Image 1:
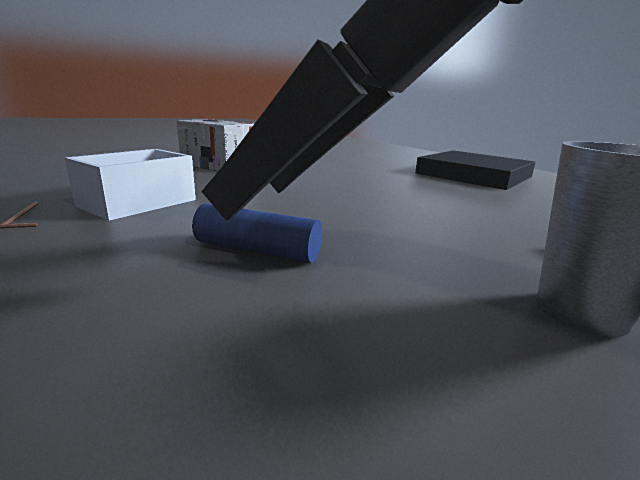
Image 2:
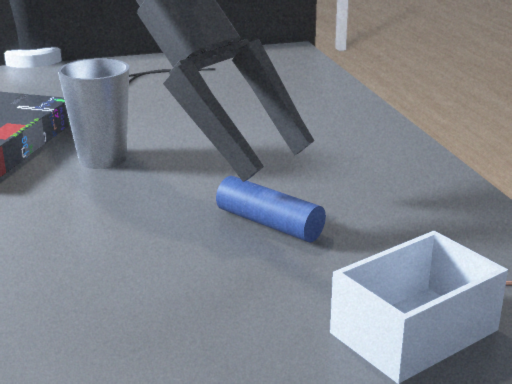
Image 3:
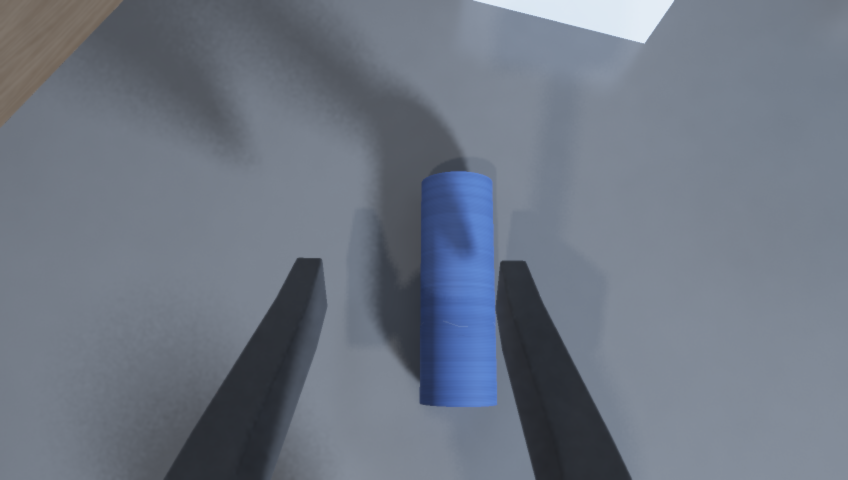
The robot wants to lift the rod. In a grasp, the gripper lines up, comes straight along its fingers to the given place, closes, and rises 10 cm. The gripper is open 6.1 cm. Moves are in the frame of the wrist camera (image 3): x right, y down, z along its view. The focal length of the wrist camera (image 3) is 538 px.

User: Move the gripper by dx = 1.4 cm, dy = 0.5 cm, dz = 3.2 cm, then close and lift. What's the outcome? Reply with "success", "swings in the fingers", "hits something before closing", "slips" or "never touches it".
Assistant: success
